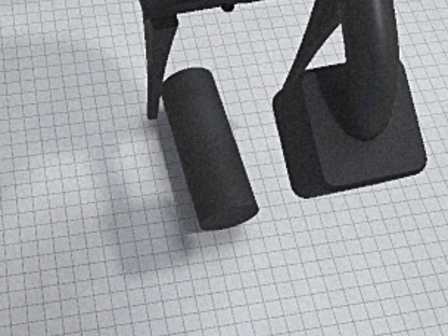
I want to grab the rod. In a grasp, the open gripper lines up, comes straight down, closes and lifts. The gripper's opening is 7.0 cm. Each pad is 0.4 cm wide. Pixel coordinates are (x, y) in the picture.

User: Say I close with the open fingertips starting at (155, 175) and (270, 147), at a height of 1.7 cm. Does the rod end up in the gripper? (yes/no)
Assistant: yes
